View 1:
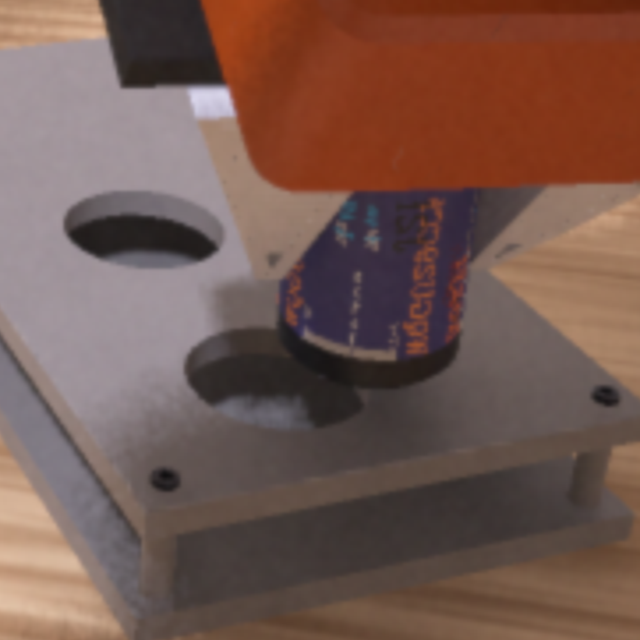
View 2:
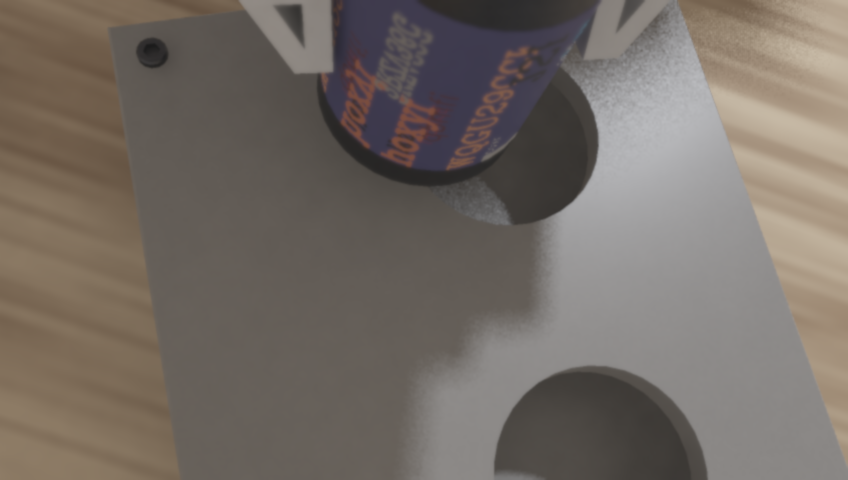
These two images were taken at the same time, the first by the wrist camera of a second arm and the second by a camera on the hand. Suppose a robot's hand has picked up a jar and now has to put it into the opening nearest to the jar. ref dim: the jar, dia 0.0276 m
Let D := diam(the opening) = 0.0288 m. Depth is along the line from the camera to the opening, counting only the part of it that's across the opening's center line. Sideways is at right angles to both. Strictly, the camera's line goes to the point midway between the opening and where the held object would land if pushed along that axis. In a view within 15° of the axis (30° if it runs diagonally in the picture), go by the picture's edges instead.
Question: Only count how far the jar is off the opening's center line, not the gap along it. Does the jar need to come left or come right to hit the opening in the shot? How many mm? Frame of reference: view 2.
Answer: Right, 12.7 mm
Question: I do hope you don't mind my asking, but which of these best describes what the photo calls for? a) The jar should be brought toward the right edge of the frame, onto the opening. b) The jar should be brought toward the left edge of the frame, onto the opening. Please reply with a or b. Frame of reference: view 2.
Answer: a
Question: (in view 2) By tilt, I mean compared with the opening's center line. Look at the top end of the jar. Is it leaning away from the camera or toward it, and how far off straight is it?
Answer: Away from the camera, 4 degrees
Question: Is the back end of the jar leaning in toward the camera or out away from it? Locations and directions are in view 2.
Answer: away
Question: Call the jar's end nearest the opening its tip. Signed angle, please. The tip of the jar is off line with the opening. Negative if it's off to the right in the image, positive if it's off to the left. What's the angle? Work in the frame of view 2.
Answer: 2°
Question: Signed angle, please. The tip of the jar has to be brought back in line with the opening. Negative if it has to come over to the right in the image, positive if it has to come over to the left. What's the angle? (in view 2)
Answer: -2°
